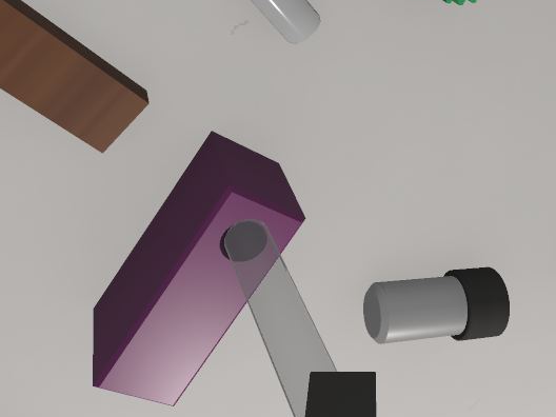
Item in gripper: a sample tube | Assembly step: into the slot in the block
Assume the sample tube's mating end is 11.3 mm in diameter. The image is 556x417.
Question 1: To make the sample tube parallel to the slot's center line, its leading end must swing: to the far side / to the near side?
Far side
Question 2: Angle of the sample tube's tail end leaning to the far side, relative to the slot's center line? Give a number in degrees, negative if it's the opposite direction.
10
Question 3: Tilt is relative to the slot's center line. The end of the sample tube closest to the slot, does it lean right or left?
It leans left.
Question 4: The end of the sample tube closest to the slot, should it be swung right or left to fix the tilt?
It should be swung right.
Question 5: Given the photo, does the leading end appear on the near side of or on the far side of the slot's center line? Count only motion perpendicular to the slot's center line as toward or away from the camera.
Near side
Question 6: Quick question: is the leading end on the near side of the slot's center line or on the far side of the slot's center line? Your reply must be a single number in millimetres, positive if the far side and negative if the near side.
-5
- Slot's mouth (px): (243, 241)
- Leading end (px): (245, 234)
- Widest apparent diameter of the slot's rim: 49 px
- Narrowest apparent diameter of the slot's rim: 39 px
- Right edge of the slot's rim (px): (266, 233)
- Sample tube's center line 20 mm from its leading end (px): (270, 291)
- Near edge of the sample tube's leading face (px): (241, 220)
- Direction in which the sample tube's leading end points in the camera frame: [-0.43, -0.52, 0.74]
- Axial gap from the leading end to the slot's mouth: 4 mm
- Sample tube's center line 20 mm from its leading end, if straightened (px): (261, 283)
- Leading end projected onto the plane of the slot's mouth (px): (242, 226)
